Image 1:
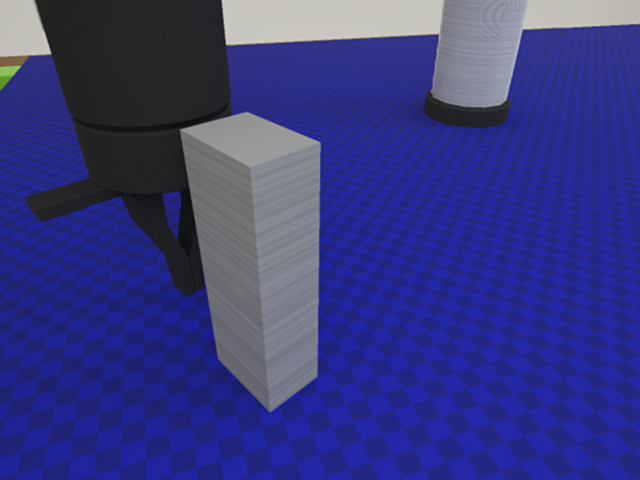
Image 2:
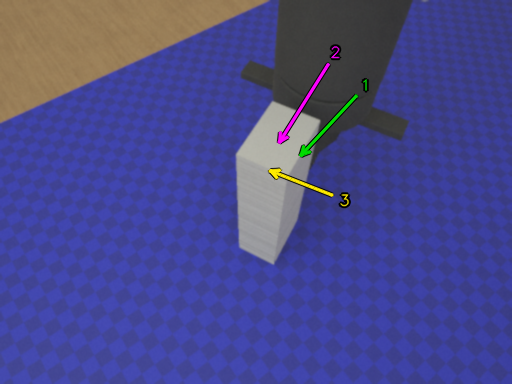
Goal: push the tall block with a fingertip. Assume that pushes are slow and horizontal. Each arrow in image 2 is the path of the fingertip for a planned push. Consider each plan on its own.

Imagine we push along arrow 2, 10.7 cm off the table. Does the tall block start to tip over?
Yes

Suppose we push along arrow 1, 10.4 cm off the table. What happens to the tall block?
It starts to tip over.
